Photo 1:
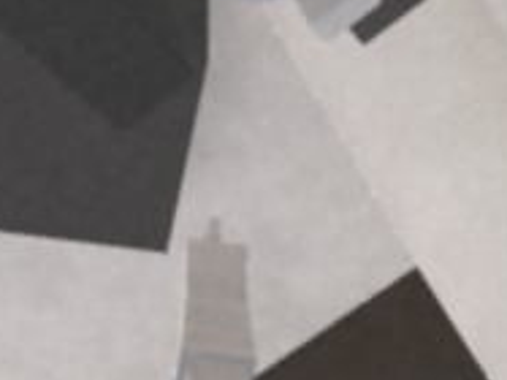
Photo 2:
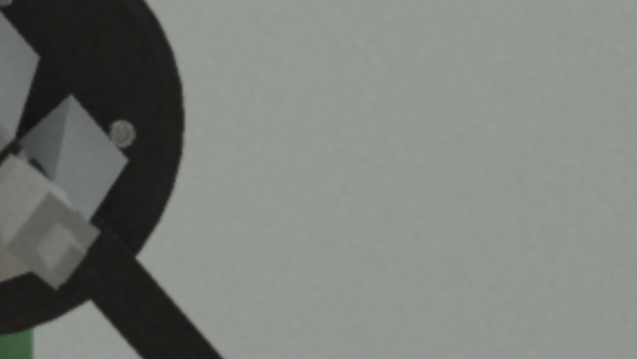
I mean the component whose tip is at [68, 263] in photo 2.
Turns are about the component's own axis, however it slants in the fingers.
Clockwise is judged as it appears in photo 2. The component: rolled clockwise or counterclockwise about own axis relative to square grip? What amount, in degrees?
Counterclockwise, 9.6°
